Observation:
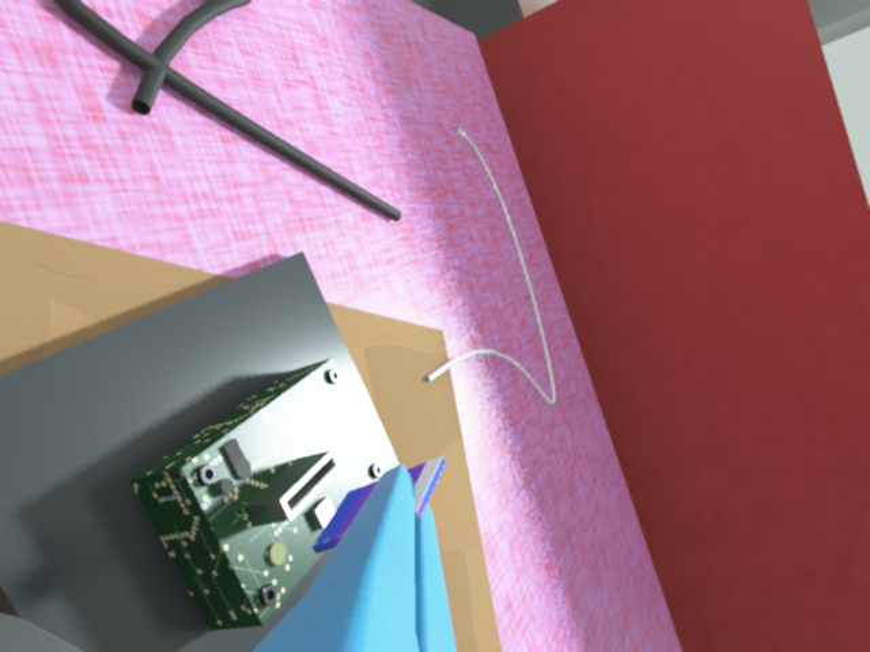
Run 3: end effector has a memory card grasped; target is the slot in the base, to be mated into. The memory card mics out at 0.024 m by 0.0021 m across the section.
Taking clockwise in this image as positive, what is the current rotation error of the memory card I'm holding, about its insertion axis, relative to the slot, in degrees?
-4.3°
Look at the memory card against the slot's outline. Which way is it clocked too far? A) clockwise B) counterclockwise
B
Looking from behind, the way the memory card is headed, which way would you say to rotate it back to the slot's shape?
Clockwise.
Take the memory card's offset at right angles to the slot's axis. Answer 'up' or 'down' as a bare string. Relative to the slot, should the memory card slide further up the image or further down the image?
up
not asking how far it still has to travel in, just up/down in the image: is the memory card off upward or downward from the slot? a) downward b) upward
a
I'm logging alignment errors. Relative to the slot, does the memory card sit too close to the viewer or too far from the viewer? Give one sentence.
It sits too close to the viewer.
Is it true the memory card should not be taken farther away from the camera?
No
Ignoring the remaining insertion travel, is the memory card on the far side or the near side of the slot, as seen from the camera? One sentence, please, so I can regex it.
It is on the near side.
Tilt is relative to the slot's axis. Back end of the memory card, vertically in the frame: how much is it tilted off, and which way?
7.6°, up
